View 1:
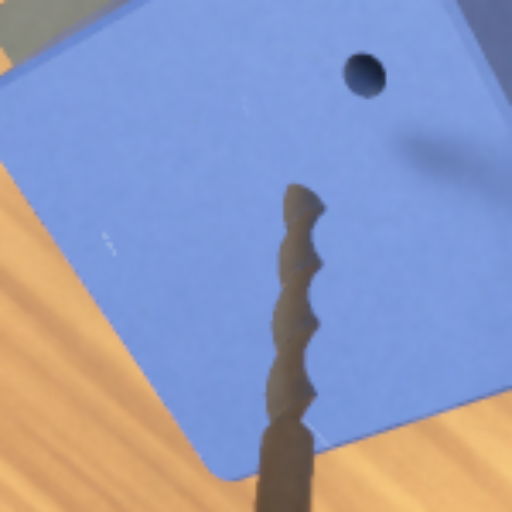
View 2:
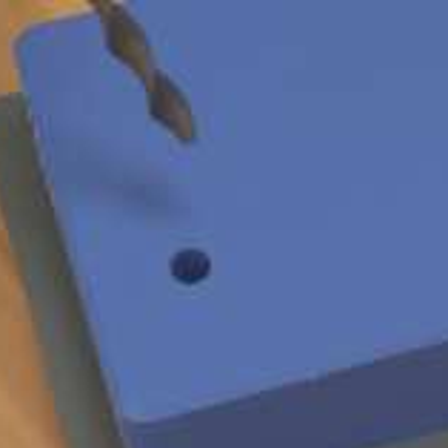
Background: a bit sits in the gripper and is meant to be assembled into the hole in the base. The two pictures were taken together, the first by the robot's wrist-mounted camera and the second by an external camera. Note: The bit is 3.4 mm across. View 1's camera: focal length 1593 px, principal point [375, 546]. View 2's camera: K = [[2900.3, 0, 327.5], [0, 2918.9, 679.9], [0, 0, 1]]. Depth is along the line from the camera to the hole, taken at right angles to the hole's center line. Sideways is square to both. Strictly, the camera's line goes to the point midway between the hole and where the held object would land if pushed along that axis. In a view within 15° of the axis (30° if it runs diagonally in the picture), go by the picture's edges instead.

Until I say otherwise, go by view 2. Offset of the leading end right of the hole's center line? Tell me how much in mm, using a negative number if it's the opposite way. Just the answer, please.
1.5

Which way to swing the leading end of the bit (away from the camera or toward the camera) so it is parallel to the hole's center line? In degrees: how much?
10 deg away

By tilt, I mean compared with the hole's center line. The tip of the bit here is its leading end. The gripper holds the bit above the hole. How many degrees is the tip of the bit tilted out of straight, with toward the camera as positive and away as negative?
+10°
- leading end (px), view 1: [305, 197]
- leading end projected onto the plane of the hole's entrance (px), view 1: [368, 125]

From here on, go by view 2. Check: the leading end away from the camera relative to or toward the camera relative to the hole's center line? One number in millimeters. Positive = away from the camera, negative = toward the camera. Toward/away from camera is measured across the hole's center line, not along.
4.1

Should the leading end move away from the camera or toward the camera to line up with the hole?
toward
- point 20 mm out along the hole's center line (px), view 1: [270, 175]

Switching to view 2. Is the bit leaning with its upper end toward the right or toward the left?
Its upper end is leaning toward the left.

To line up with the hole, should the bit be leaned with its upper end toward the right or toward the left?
Its upper end should be leaned toward the right.
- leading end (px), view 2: [185, 134]
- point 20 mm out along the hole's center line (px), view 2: [168, 137]
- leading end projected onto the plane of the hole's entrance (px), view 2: [200, 226]
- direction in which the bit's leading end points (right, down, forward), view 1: [0.00, -0.64, 0.77]
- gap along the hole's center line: 14.3 mm
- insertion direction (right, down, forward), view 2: [0.05, 0.42, 0.90]
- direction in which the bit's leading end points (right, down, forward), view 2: [0.38, 0.49, 0.79]
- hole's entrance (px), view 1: [364, 75]
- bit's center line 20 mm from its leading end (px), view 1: [295, 333]
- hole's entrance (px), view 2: [190, 266]
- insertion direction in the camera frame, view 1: [0.35, -0.59, 0.73]
